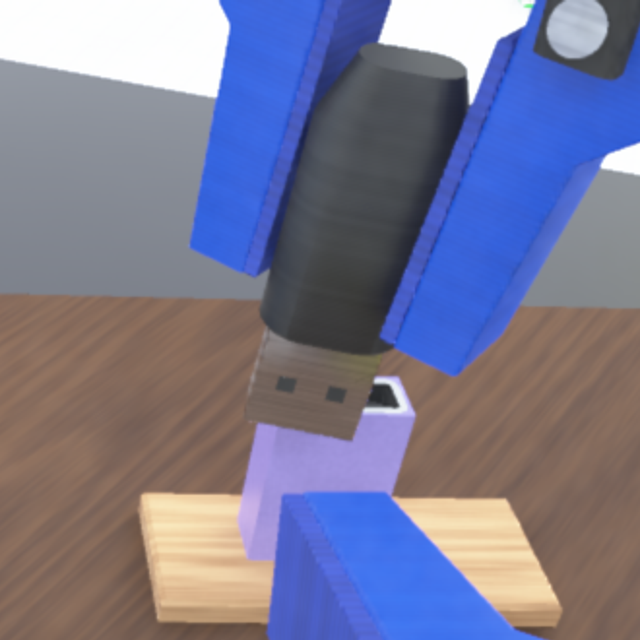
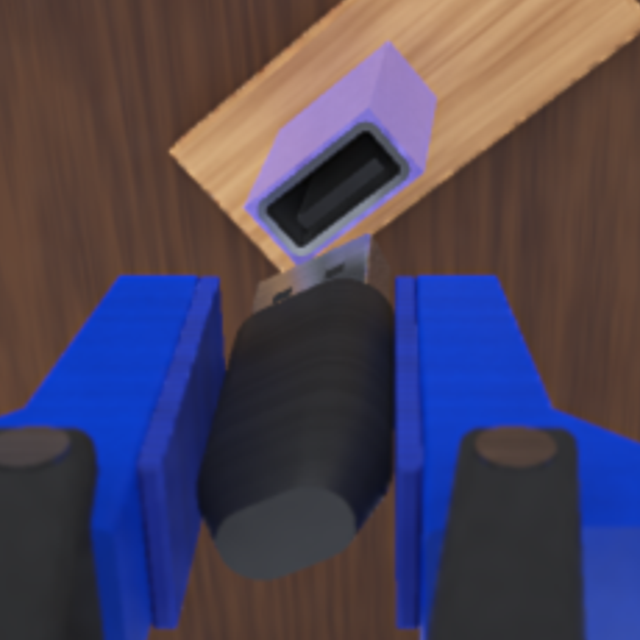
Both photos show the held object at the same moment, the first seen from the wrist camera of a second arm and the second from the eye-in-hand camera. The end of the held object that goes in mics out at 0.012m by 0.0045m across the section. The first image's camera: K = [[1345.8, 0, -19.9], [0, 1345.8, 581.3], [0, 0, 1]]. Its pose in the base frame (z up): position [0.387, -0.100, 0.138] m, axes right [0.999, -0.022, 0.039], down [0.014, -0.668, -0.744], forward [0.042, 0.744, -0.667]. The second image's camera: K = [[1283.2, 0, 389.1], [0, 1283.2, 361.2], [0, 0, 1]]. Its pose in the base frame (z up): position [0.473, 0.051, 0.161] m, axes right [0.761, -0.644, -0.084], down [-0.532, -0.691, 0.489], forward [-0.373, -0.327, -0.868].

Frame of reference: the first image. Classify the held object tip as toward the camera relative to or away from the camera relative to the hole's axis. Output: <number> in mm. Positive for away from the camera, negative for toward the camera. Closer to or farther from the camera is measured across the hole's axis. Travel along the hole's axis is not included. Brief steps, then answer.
The first image: leading end at [298, 420], hole at [340, 395]
The second image: leading end at [324, 277], hole at [332, 190]
Let g be the gap along the axis, d the offset away from the first image's camera, and s the offset to the right in the first image
s ≈ -3.8 mm
In the first image it looks -3.6 mm out along the axis: 0.85 g + 0.53 d + 0.01 s = -3.6
In the second image it looks 7.9 mm out along the axis: 0.39 g - 0.72 d - 0.58 s = 7.9
Solving: g = 0.6 mm, d = -7.6 mm
Answer: -7.6
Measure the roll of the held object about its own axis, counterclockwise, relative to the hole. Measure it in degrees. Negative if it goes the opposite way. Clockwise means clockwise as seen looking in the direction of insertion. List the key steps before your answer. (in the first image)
Across its leading end, its midline runs from [243, 409] to [352, 431]
Matched to the hole, that would run from [244, 417] to [351, 424]
So it's rolled about 13° clockwise
Answer: -13
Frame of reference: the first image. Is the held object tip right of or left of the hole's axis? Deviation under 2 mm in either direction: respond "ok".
left
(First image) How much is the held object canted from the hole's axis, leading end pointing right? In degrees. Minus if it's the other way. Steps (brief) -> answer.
Leading end at [298, 420]
30 mm back along its center line: [379, 165]
If it were straight, that would be at [360, 159]
The difference has a component of 20.5 px right
At about 10.82 px/mm, that's 20.5 / 10.82 = 1.9 mm
Its rear end leans asin(1.9 / 30) = 4° that way, so its leading end points left
Answer: -4
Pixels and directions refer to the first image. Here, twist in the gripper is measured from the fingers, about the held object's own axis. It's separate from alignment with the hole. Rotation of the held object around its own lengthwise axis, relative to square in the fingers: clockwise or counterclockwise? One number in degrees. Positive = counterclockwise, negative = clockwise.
27
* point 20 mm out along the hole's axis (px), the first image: [382, 233]
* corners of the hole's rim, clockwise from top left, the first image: [281, 381], [390, 383], [401, 409], [289, 407]
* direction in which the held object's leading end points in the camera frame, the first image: [-0.09, 0.72, 0.69]
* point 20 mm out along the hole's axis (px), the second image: [300, 287]
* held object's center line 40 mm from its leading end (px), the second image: [285, 533]
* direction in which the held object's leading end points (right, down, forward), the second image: [0.02, -0.48, 0.88]
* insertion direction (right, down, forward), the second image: [0.08, -0.49, 0.87]
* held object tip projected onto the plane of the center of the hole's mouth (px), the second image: [325, 274]
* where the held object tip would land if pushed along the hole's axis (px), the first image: [297, 424]
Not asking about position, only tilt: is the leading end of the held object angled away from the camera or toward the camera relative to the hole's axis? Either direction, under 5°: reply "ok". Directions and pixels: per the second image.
ok
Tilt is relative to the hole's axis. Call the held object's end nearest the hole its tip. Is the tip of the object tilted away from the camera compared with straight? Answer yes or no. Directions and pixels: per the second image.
yes
